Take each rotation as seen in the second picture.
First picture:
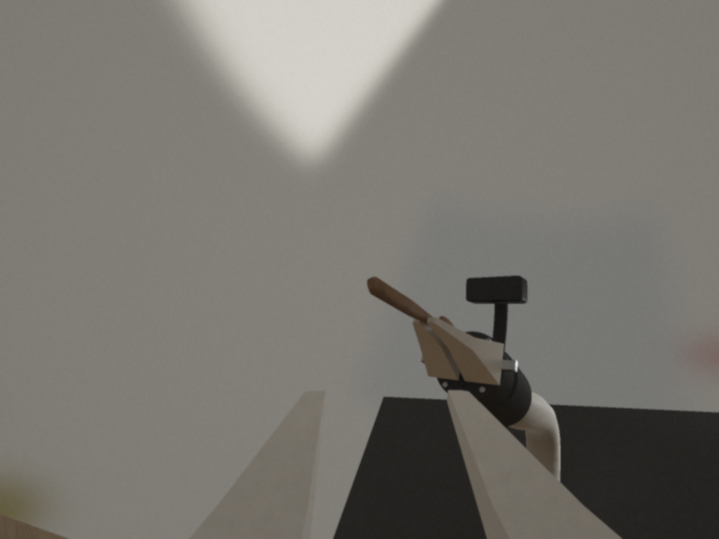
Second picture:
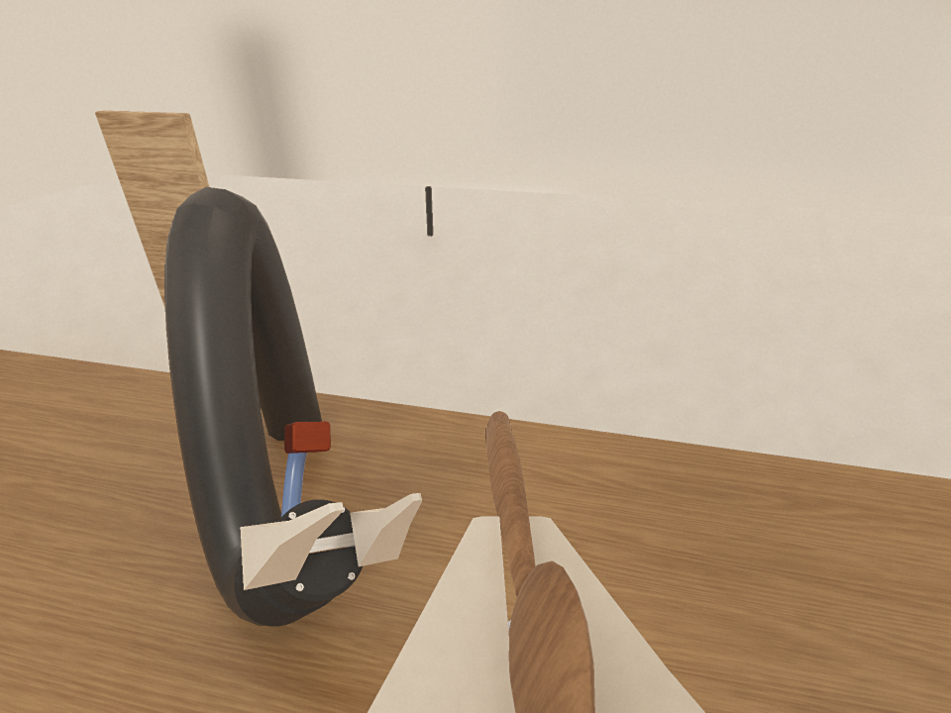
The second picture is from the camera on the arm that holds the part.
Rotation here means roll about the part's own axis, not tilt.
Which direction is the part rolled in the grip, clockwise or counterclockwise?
clockwise

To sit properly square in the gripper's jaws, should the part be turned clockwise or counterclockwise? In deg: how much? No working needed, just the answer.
counterclockwise, 21.5°

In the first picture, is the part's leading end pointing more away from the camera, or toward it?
toward
